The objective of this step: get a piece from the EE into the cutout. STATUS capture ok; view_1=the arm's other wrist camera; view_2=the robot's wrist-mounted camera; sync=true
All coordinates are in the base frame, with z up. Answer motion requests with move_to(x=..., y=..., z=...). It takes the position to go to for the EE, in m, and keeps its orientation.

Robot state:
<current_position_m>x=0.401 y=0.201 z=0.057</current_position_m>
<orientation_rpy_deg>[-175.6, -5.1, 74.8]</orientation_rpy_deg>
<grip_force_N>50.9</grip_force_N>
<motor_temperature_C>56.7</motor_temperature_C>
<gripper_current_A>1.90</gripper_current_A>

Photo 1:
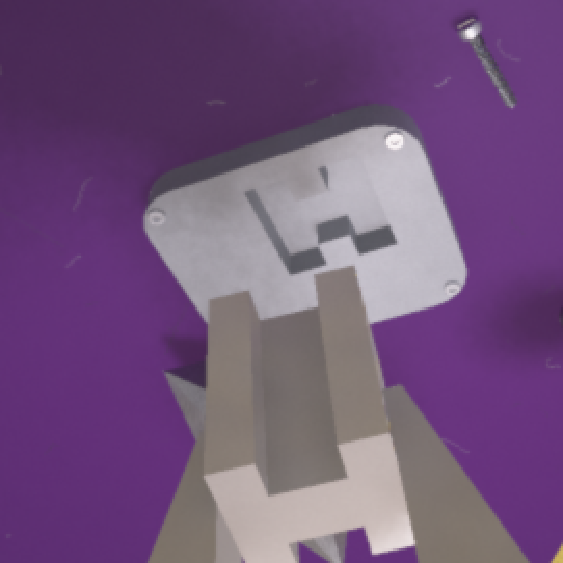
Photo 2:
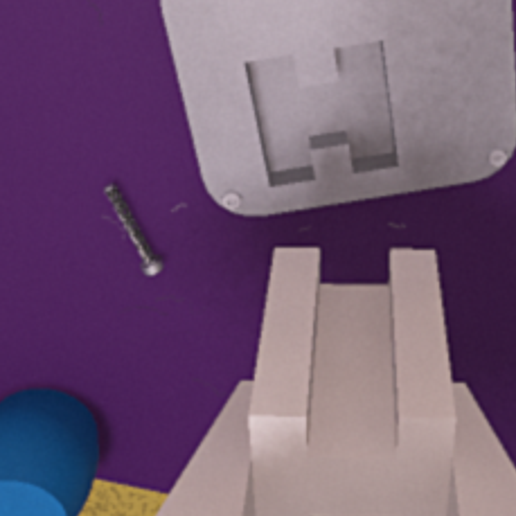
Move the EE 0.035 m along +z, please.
move_to(x=0.401, y=0.201, z=0.092)
